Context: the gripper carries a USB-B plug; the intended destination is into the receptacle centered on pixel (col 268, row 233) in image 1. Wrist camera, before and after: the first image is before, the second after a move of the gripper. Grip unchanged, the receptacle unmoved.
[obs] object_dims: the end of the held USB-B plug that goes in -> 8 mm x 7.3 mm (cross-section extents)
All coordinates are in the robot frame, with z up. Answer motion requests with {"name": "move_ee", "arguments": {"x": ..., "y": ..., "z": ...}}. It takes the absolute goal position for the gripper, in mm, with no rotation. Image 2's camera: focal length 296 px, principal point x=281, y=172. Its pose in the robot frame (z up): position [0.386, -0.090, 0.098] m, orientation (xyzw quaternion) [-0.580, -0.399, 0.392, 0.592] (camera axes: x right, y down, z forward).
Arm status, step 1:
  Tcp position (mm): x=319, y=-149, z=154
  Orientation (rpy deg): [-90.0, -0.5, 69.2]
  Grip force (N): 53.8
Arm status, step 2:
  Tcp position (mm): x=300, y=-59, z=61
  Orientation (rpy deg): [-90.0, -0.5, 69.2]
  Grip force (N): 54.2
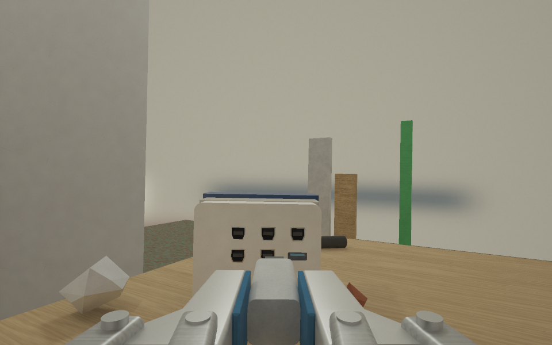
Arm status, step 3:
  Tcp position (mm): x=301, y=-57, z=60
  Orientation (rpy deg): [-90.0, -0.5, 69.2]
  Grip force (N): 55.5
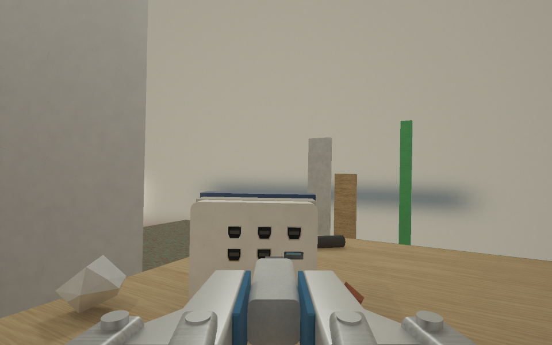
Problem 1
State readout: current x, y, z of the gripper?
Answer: x=301, y=-57, z=60
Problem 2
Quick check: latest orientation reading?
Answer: [-90.0, -0.5, 69.2]
